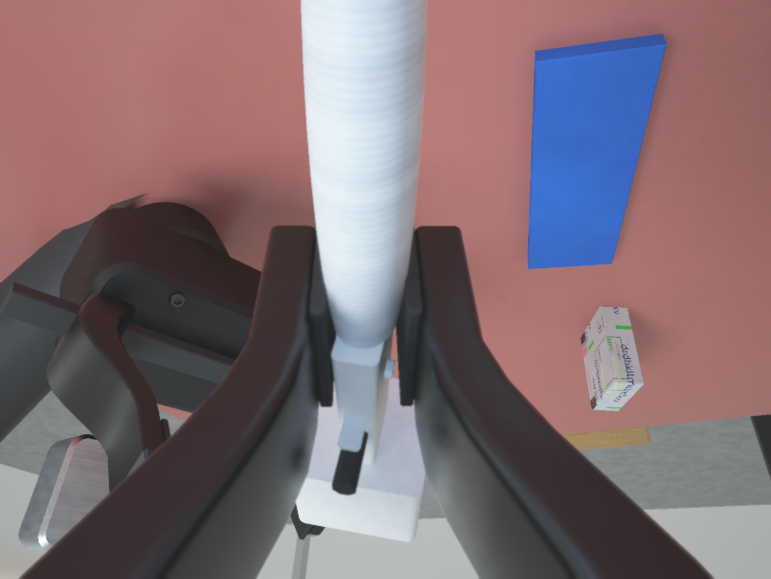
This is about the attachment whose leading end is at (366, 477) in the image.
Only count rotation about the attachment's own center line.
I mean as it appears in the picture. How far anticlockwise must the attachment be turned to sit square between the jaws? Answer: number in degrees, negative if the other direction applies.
11
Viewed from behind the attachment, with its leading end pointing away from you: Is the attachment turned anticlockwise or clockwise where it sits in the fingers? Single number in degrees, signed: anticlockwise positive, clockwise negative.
-11
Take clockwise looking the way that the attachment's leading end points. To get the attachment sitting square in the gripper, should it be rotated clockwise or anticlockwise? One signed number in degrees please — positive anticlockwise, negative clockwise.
11
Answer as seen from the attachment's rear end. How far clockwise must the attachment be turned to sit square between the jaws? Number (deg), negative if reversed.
-11
